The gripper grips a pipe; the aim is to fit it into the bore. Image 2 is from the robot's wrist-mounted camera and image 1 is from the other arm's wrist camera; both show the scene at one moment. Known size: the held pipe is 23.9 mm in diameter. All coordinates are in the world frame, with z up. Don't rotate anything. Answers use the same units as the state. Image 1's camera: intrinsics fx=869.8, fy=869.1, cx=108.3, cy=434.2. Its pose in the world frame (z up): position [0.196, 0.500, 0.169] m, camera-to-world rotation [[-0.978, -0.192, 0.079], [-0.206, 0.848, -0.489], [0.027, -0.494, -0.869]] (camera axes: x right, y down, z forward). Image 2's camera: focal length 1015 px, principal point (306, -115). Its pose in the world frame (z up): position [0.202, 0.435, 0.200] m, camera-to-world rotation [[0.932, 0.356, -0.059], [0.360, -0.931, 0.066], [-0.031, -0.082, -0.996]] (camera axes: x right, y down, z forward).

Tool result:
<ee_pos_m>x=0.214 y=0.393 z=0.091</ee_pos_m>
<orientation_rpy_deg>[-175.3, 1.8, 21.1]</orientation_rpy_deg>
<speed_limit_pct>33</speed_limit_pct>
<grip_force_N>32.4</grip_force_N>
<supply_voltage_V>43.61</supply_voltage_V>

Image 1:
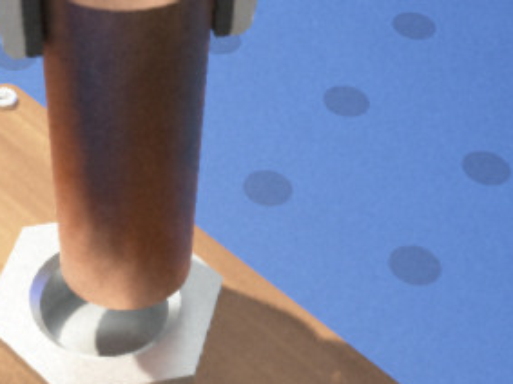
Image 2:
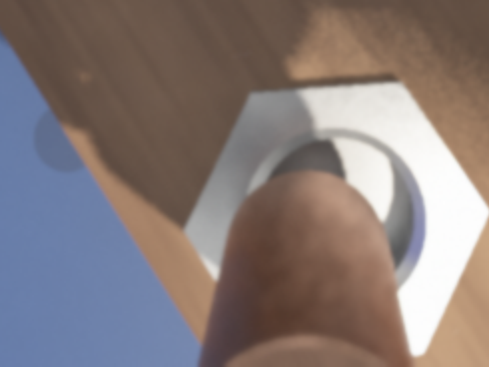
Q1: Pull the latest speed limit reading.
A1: 33%
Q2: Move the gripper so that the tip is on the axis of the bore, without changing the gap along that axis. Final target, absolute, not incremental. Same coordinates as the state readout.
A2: x=0.217 y=0.397 z=0.091
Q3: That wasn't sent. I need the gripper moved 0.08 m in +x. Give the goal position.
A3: x=0.294 y=0.393 z=0.091
